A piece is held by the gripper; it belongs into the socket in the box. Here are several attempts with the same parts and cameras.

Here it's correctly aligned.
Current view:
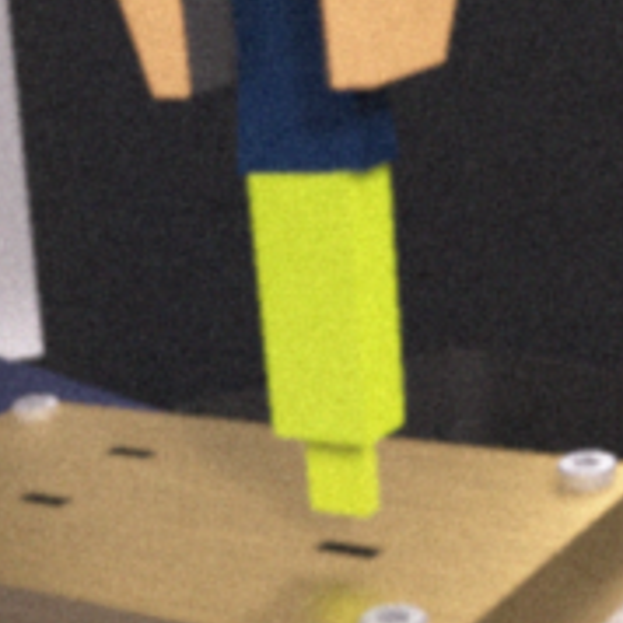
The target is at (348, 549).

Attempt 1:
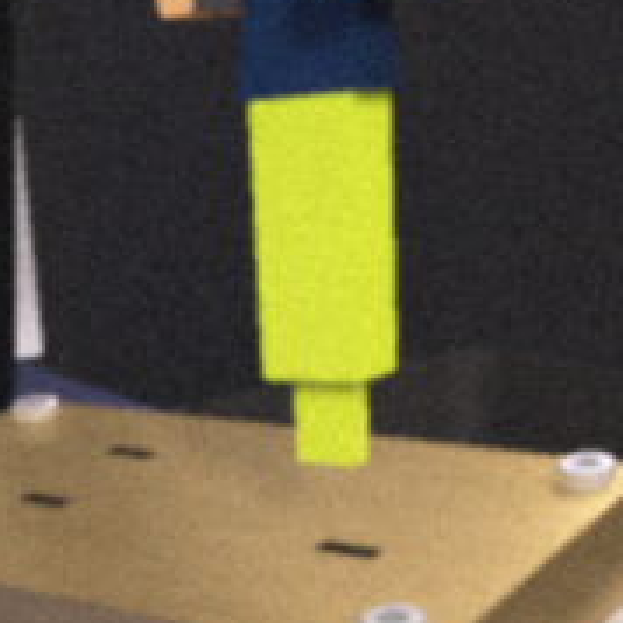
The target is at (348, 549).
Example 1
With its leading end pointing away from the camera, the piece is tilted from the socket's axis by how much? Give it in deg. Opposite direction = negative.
-7.5
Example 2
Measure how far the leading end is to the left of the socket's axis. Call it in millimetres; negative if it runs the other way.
1
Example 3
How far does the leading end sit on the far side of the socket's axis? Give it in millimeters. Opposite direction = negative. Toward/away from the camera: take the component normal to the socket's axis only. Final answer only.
-2

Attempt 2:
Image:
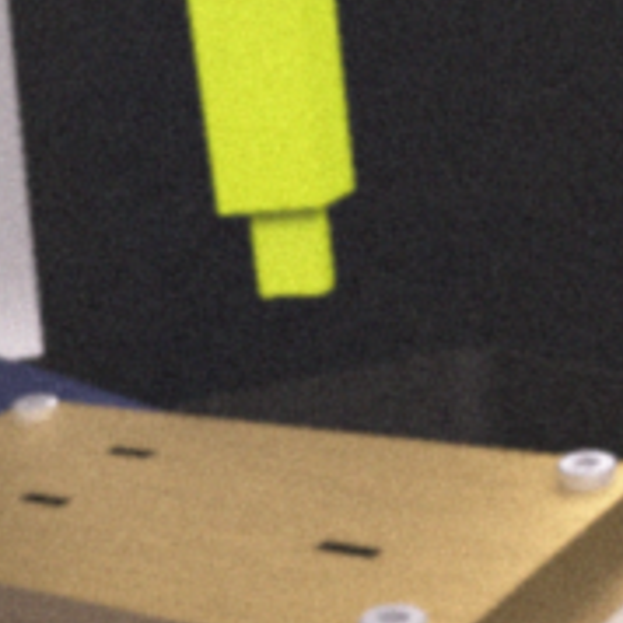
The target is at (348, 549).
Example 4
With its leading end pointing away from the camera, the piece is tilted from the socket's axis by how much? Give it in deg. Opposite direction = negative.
-0.7
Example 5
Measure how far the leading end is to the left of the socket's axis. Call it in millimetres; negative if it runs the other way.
3
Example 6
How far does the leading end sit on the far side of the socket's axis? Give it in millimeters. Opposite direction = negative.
2

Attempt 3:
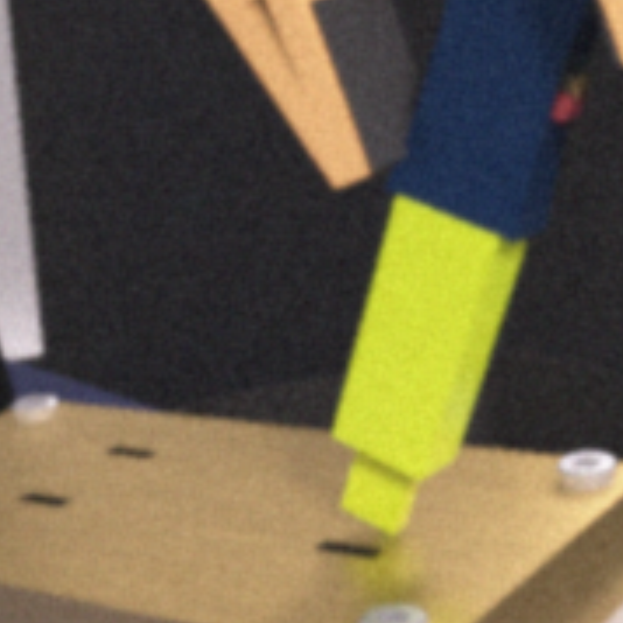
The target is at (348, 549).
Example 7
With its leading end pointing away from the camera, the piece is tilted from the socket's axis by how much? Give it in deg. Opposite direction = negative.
10.2
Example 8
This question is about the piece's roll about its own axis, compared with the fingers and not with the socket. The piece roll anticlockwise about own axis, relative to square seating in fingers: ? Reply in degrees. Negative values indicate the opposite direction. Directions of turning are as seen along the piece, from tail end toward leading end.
1.1
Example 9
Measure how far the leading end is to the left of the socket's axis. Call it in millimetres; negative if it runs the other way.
-3
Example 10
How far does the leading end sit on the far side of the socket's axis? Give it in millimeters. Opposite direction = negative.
5

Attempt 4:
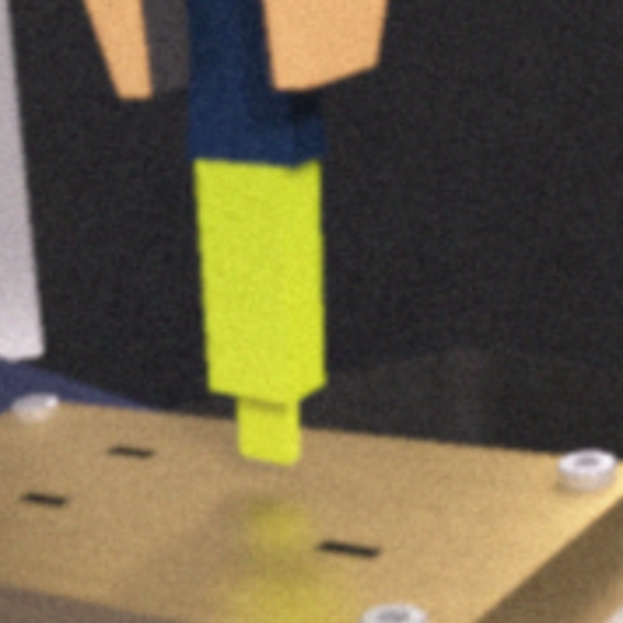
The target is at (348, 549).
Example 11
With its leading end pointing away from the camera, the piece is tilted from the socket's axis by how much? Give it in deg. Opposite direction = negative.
3.8
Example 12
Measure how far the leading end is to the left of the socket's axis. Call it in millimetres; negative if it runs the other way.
8
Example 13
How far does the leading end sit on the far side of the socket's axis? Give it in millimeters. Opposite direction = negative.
24

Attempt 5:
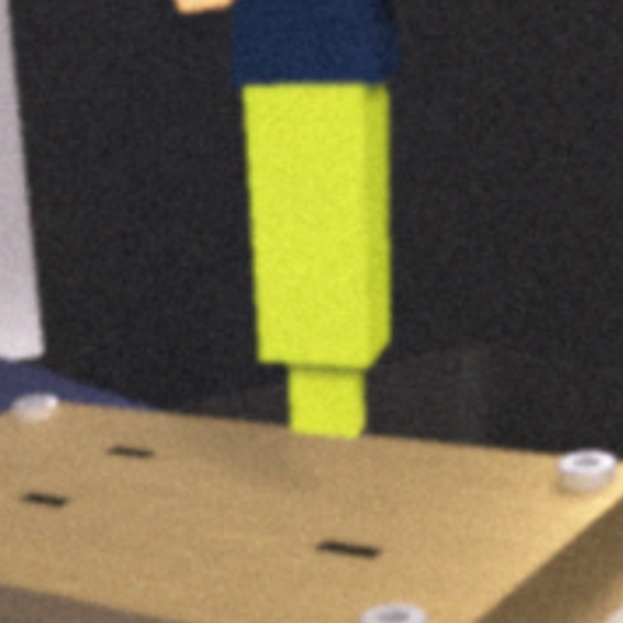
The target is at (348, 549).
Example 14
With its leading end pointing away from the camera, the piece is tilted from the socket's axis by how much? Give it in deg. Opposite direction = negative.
6.0
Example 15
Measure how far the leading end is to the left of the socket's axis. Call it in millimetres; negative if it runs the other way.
1
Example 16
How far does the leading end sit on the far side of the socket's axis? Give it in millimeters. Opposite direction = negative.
1

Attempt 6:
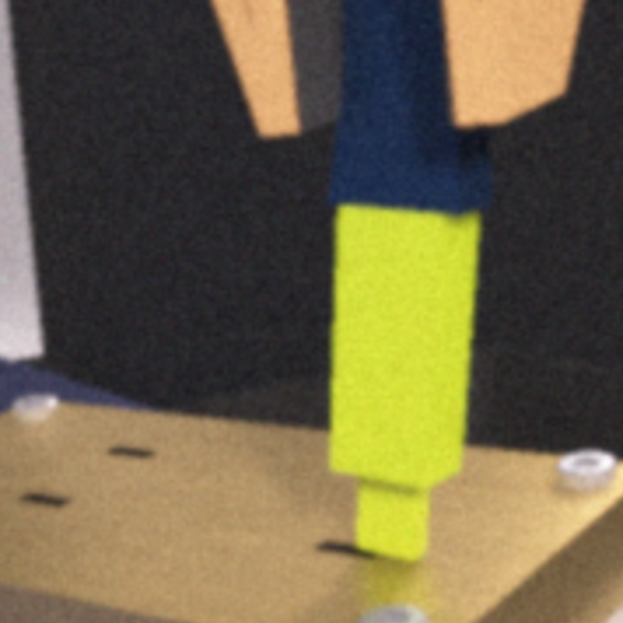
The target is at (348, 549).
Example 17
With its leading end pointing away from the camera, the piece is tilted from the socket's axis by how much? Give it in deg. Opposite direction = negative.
-1.8
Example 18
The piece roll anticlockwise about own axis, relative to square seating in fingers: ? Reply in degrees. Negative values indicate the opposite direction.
0.3
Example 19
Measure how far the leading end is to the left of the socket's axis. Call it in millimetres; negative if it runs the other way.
-4
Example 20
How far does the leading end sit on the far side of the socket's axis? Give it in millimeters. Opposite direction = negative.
-2

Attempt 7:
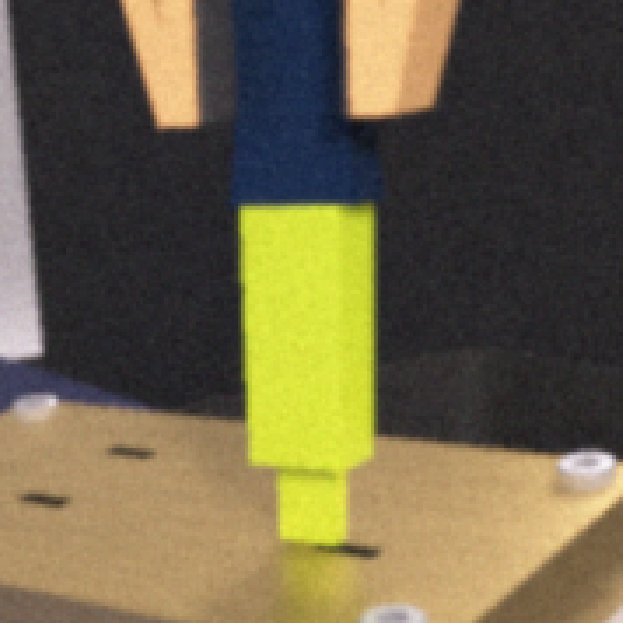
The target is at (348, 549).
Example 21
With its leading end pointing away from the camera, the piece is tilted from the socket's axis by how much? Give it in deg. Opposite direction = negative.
-5.9
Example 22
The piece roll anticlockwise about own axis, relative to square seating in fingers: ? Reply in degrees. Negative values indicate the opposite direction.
-7.1
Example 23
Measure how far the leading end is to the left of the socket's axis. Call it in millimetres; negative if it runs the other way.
4
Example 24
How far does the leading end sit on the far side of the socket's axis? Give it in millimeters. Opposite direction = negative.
3
